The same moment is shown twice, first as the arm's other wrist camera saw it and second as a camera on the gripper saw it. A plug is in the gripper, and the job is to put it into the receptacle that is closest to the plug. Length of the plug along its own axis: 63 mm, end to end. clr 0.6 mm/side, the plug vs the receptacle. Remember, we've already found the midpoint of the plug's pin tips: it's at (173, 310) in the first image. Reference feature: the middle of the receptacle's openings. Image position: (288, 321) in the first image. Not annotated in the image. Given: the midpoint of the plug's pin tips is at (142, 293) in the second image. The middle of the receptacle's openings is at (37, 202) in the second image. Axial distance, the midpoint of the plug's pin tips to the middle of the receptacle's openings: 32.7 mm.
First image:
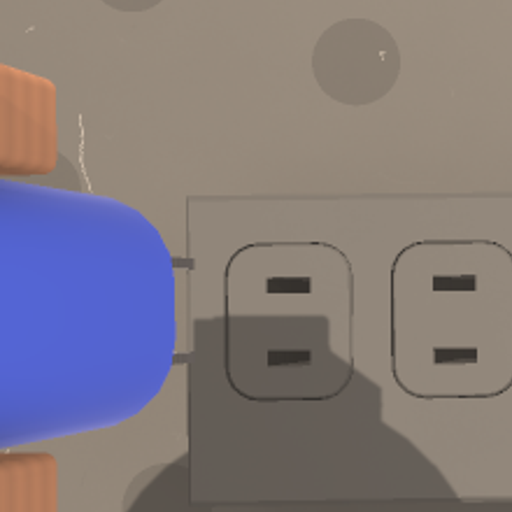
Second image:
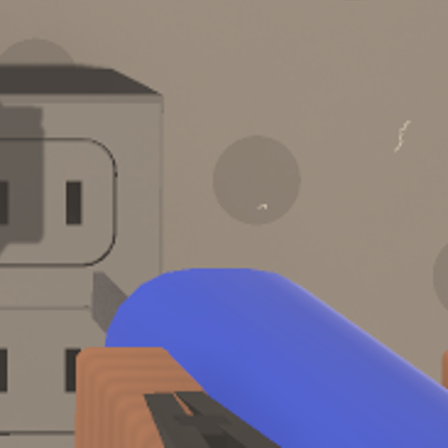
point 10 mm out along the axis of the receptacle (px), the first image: (258, 322)
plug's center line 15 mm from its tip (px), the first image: (95, 311)
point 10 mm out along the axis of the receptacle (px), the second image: (60, 226)
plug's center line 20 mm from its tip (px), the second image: (226, 375)
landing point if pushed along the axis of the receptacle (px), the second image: (49, 203)
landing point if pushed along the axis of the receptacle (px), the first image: (289, 309)
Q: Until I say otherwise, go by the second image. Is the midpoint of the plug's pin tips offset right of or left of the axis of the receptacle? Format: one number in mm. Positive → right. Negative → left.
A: +2.1
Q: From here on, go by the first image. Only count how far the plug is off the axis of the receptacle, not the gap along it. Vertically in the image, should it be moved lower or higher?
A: Lower
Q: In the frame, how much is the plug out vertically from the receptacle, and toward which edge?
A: 2.1 mm, toward the top edge
